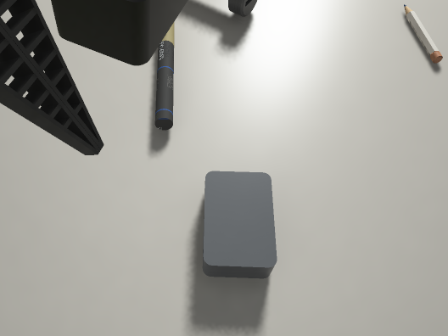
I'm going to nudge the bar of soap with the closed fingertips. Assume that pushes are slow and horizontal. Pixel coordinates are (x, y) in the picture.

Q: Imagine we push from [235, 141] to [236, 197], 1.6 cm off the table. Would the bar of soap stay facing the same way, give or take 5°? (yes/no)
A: yes
